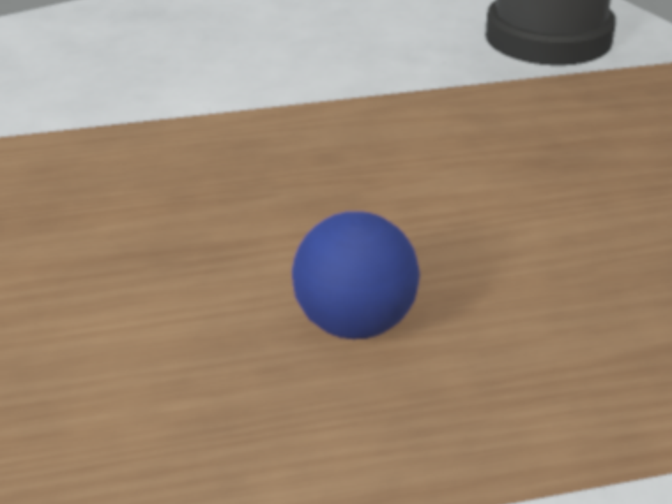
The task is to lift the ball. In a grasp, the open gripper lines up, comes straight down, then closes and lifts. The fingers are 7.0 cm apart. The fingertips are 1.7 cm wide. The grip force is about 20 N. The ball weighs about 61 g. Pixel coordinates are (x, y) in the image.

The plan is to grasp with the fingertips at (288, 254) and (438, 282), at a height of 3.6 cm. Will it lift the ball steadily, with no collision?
Yes.
